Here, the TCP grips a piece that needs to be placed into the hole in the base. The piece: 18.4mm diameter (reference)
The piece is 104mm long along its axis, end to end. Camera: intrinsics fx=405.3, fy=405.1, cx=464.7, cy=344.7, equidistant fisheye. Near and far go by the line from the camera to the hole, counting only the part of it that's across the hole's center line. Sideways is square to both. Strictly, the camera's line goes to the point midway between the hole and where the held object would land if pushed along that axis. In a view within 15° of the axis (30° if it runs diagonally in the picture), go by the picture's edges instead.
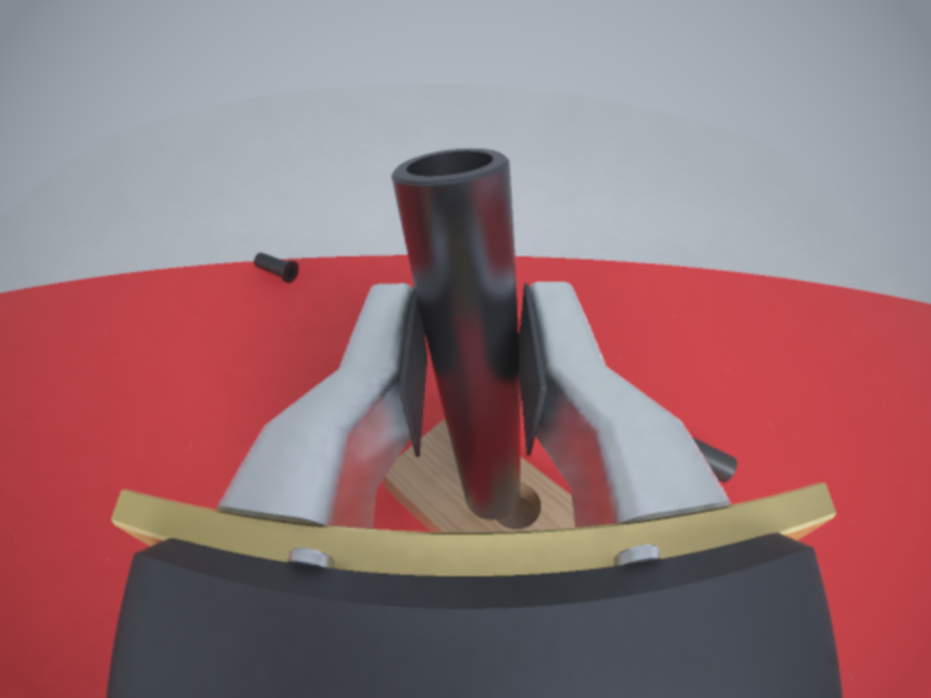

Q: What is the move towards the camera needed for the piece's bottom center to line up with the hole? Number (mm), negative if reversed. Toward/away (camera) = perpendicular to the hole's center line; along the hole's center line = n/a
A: -4.5

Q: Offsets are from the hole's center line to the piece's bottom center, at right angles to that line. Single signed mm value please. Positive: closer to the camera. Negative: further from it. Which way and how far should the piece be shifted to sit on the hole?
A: -4.5

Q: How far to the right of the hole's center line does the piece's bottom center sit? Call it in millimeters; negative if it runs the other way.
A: -8.6

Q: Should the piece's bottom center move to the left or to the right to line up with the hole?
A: Right

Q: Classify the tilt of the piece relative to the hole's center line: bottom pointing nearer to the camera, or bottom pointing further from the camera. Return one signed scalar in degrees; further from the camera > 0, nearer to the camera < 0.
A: -1
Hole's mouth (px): (515, 505)
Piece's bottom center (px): (492, 495)
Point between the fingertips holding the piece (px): (471, 322)
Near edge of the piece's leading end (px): (482, 518)
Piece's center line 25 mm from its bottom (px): (487, 454)
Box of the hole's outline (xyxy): [489, 481, 541, 529]
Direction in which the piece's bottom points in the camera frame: [0.11, 0.74, 0.66]
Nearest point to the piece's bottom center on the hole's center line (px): (521, 492)
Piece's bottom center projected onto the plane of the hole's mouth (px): (489, 507)
